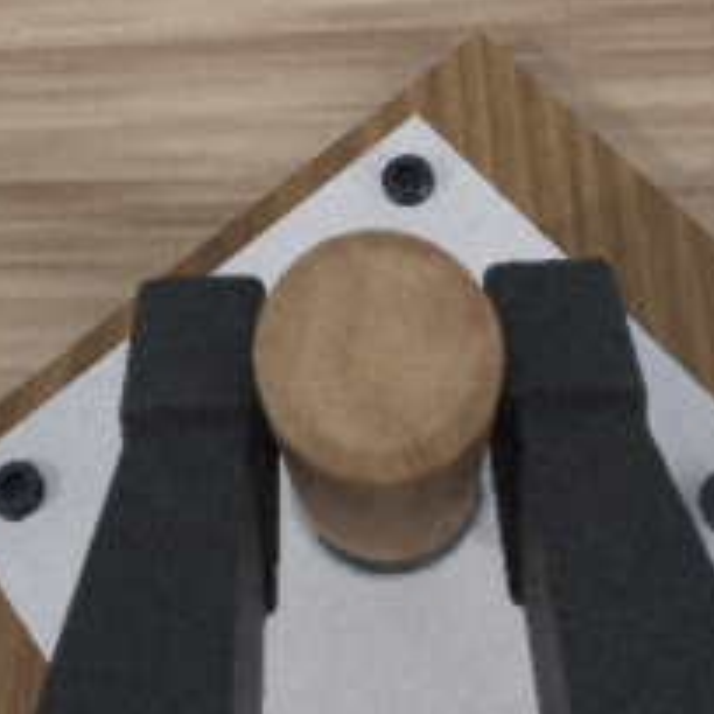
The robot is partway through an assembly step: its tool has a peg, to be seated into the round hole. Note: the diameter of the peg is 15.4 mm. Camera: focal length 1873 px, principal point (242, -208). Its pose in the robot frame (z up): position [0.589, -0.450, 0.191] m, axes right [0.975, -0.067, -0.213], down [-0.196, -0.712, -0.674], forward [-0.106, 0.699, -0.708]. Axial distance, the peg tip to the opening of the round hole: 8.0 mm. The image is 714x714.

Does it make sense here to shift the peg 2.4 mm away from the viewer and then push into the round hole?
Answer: No. Swing the peg's upper end 2.8 deg to the left and 16.4 deg away from the viewer, pivoting on its bottom. Then make that move, and push it straight in.
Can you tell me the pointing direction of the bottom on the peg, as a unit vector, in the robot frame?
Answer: [-0.11, 0.26, -0.96]
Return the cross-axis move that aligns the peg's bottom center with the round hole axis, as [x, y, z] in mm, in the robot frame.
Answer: [-0.5, 2.3, 0.0]
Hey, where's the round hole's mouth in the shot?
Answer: (390, 475)
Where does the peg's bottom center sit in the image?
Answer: (384, 461)
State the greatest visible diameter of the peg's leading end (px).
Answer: 160
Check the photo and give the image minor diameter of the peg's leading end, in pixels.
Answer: 151
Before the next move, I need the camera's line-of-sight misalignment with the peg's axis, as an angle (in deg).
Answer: 9.1
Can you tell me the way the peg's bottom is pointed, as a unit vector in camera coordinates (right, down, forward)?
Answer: [0.08, 0.48, 0.87]
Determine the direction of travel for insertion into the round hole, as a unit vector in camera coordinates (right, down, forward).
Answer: [0.21, 0.67, 0.71]
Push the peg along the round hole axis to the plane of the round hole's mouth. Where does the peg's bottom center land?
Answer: (399, 501)
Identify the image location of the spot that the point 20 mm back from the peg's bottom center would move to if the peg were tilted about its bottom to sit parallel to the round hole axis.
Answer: (341, 346)
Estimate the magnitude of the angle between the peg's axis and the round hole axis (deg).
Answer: 16.6
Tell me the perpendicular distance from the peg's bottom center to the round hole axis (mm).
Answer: 2.4
